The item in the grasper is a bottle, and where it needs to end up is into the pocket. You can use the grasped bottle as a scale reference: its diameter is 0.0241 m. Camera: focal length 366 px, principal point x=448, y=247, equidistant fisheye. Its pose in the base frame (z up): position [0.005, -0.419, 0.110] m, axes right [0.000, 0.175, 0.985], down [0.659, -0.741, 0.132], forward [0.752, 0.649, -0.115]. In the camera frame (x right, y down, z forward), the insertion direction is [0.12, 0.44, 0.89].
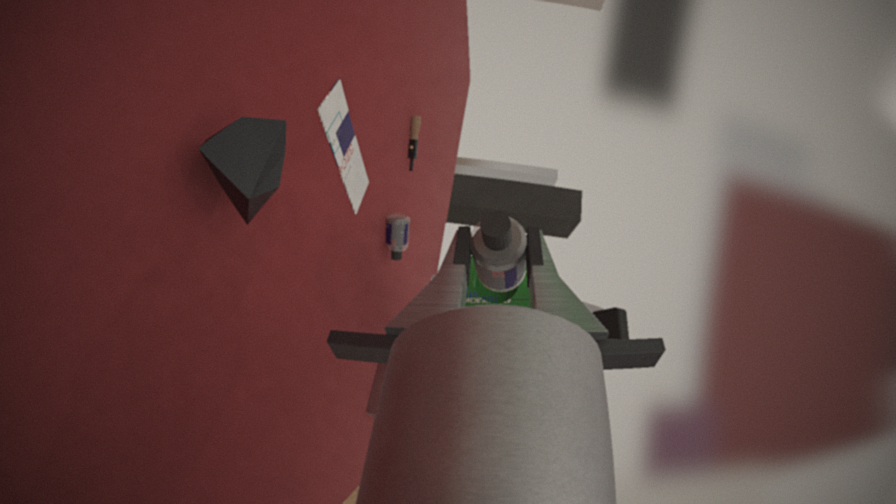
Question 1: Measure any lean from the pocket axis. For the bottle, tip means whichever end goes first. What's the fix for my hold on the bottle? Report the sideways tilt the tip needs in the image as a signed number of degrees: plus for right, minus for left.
-3°
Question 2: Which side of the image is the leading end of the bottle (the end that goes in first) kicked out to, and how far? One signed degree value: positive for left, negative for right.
-3°
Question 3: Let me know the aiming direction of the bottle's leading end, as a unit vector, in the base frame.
[0.95, 0.28, 0.13]
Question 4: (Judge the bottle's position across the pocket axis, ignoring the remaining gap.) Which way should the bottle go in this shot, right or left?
It should go left.
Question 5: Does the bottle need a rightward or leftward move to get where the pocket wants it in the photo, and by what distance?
Leftward, 2.6 mm
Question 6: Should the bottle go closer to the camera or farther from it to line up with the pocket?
Farther
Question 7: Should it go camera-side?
No.
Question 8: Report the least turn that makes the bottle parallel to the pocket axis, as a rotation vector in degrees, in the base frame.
[-1, 3, 0]
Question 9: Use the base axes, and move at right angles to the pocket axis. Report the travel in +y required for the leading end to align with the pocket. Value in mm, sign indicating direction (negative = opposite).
+2.8
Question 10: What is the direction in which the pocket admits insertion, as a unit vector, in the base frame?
[0.96, 0.27, 0.07]
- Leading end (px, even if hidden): x=501, y=270
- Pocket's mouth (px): x=496, y=282
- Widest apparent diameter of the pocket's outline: 45 px
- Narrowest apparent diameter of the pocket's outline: 42 px
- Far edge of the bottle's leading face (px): x=501, y=252
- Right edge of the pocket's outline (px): x=518, y=282
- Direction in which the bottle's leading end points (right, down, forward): [0.18, 0.44, 0.88]
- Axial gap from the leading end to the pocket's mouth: 24.9 mm
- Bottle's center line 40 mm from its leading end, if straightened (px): x=502, y=231
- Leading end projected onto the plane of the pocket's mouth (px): x=500, y=287
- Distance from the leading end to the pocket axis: 4.1 mm
